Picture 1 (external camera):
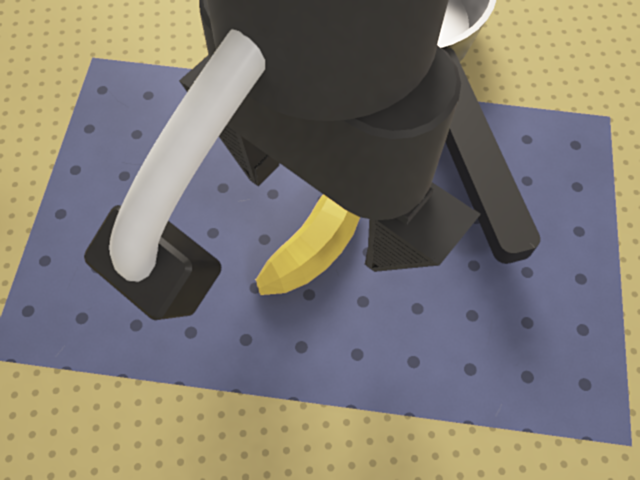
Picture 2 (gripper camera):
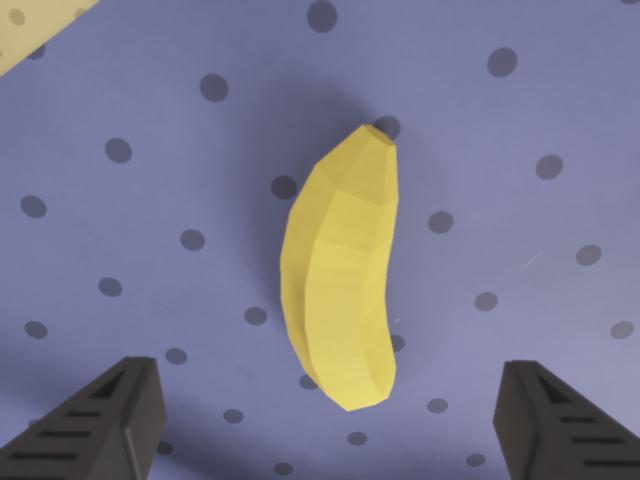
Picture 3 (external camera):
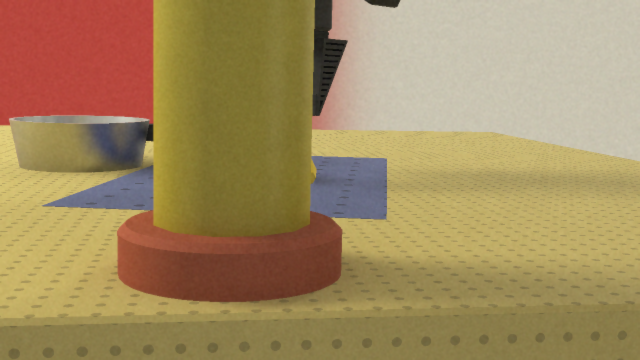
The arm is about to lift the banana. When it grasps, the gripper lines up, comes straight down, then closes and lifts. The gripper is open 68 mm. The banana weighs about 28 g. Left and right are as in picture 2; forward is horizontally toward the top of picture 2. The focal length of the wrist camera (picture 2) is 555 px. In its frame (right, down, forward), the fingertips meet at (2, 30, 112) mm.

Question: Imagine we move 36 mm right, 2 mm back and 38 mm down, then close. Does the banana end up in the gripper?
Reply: No.

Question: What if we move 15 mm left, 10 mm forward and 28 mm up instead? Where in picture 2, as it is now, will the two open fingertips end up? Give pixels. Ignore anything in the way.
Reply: (9, 466) and (459, 472)

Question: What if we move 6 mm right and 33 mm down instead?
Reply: (220, 294) and (486, 296)

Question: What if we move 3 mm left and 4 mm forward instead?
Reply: (142, 373) and (484, 376)

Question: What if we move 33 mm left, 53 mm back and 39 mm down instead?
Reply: (113, 422) and (331, 425)
